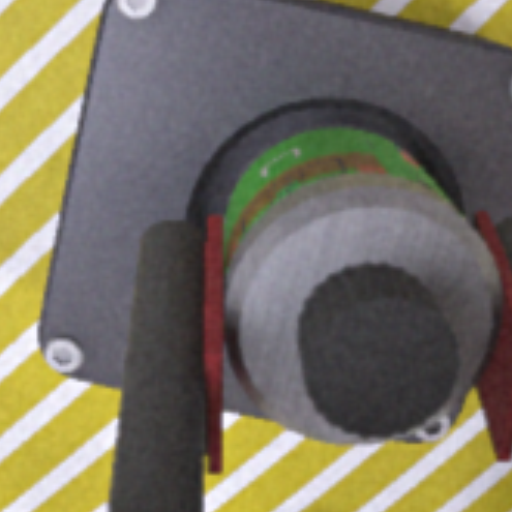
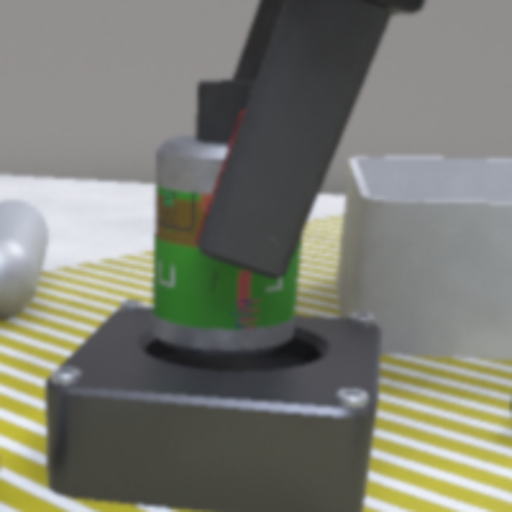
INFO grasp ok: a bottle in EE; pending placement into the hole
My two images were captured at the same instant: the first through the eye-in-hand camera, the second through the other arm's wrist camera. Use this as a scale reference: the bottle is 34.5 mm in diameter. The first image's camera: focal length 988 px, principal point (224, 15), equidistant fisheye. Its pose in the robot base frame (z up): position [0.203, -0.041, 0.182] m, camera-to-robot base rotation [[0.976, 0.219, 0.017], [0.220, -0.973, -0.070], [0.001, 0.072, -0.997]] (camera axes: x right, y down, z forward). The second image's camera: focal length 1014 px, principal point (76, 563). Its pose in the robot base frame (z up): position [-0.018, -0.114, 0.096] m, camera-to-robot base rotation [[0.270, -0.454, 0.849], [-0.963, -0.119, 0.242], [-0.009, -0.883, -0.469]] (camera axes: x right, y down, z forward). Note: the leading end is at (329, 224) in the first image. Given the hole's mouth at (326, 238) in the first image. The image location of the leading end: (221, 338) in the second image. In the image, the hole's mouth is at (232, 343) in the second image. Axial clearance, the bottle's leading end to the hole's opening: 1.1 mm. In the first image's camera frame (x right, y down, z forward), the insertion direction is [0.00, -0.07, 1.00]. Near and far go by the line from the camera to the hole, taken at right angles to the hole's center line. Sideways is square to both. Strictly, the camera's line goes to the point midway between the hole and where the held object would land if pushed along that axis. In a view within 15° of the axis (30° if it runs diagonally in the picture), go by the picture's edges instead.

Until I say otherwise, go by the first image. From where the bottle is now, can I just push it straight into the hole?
Yes. It's lined up and straight, so slide it straight in.
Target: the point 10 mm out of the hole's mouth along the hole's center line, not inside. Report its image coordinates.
(333, 256)
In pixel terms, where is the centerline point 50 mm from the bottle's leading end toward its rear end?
(373, 344)
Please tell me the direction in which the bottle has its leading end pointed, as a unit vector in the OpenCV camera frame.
[0.00, -0.07, 1.00]
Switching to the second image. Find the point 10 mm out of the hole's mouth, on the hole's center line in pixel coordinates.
(235, 302)
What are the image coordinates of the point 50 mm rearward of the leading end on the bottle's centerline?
(234, 117)
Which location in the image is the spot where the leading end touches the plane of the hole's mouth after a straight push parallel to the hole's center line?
(221, 342)
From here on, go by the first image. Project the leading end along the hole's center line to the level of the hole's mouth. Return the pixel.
(328, 222)
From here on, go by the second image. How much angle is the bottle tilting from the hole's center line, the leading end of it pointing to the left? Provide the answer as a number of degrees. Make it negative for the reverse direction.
0.1
